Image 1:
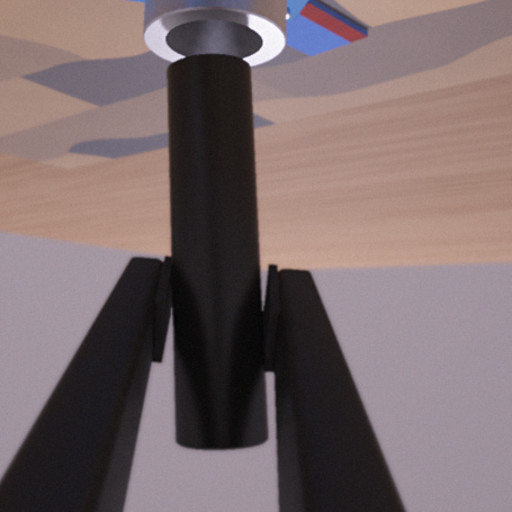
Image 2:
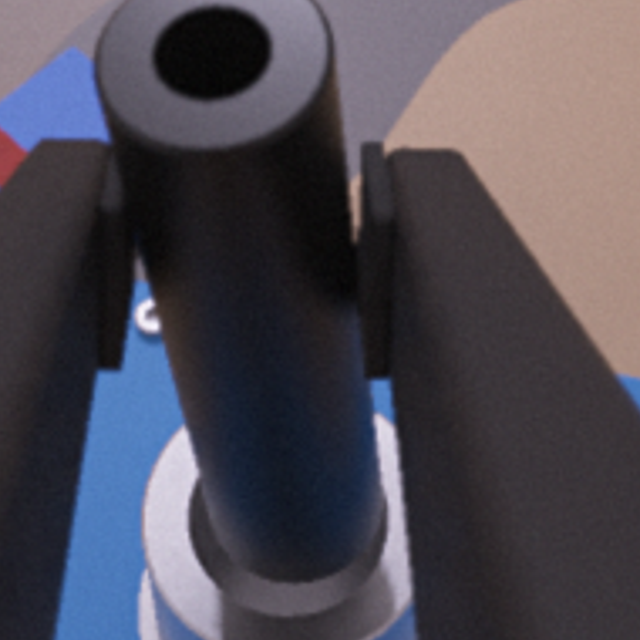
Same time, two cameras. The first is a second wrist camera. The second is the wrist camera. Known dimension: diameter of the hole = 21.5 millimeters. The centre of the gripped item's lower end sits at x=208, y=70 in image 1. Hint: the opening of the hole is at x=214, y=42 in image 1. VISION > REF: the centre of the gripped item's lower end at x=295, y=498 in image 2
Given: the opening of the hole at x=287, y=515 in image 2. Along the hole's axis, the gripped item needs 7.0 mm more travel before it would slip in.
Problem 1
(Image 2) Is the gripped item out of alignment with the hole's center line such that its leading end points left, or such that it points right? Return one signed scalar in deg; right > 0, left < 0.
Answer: 4.0
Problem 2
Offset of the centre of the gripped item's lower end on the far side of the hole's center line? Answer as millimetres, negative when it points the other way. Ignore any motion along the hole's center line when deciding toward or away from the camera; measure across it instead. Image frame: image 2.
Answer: -1.2
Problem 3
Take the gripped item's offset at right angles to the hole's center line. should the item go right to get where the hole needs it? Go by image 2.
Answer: no
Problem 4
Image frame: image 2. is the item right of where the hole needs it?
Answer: yes
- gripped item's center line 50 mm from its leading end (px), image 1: x=217, y=306
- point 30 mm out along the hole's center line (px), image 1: x=209, y=176
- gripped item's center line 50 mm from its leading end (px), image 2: x=247, y=238
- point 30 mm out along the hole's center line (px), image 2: x=283, y=382
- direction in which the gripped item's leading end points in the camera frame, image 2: [0.11, 0.65, 0.75]
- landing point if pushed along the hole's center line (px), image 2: x=296, y=526
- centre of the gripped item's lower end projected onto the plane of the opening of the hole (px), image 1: x=210, y=39
